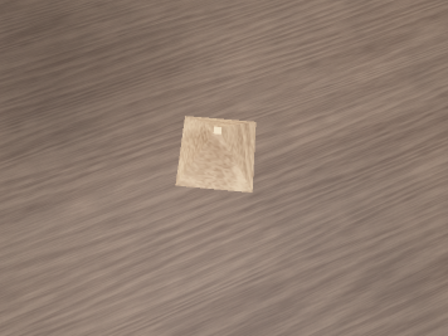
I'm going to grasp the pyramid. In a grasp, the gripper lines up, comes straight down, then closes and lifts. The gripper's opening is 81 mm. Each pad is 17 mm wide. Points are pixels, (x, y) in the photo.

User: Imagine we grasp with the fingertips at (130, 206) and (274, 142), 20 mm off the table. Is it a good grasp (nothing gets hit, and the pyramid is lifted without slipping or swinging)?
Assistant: No.
